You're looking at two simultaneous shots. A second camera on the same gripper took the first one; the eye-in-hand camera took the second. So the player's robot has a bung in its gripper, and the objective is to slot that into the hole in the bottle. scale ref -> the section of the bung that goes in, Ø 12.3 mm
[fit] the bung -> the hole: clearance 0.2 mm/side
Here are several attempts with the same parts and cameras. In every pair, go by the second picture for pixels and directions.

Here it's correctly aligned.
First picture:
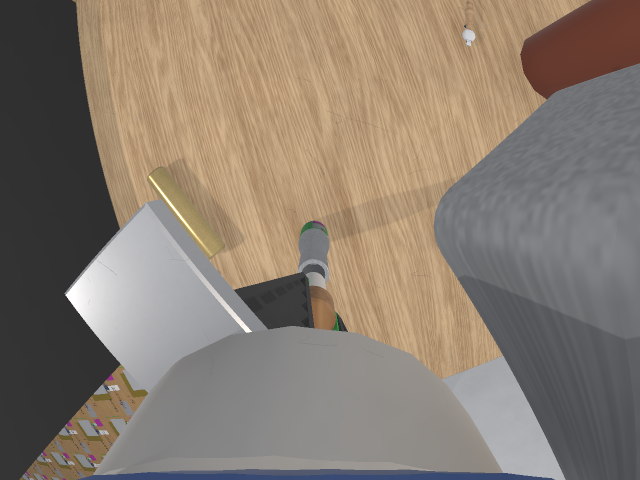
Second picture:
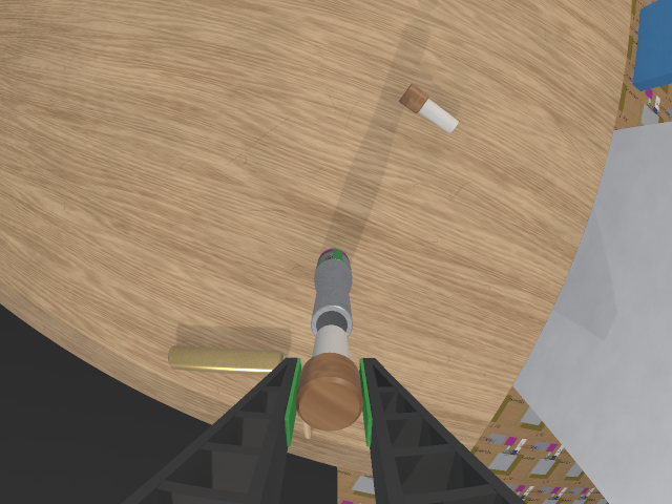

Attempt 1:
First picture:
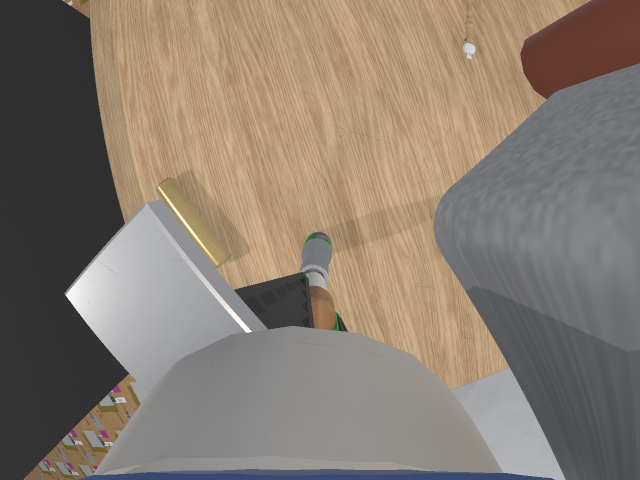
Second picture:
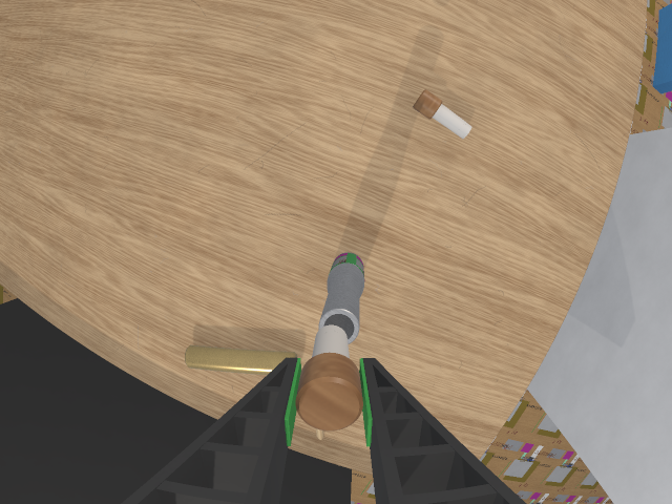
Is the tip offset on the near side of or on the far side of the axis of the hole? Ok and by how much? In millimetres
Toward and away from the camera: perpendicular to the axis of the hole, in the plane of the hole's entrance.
Near side, 2.1 mm

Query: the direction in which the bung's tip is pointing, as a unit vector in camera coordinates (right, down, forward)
[0.00, -0.17, 0.99]

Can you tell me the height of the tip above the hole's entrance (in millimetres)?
18.0 mm
